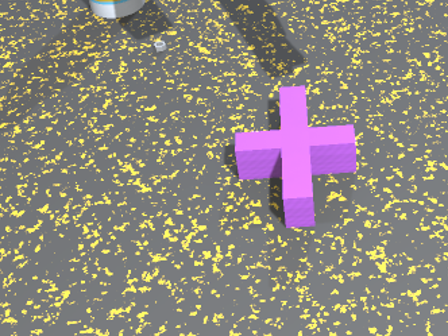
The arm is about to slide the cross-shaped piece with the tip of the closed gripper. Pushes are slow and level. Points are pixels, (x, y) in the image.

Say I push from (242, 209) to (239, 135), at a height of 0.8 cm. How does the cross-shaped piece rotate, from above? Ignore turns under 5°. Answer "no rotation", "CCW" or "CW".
CW
